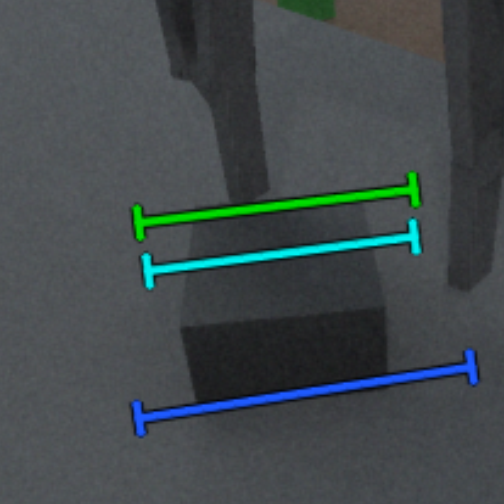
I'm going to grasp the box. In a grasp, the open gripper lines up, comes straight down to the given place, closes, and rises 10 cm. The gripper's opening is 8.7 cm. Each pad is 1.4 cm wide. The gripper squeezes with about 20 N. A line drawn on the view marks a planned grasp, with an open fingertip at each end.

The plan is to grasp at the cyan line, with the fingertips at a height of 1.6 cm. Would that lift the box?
Yes.
